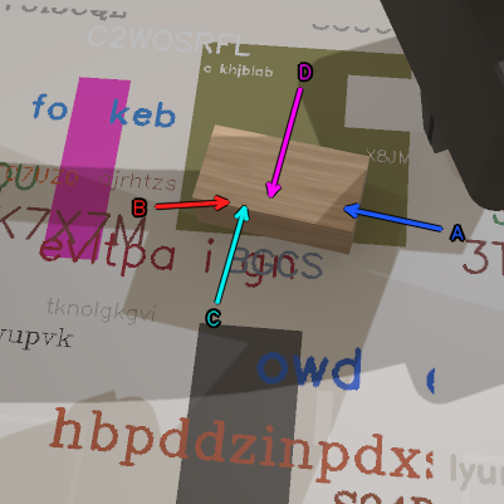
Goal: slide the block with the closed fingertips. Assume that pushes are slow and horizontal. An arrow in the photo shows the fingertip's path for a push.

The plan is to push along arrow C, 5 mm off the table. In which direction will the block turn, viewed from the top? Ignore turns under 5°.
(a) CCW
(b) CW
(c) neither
b
